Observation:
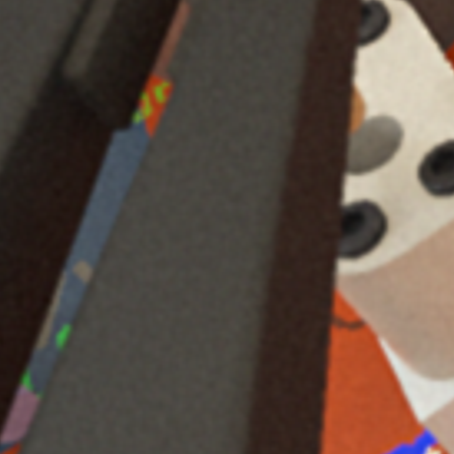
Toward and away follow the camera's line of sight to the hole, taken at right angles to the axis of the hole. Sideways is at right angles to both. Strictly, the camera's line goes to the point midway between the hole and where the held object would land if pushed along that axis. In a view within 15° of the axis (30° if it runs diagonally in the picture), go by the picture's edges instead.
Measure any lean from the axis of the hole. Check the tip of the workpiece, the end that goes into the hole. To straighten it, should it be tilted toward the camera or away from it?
Toward the camera

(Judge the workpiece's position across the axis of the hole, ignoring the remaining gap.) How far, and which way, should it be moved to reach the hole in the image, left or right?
1.0 mm right

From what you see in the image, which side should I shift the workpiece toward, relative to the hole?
The right

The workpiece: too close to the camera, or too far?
Too close
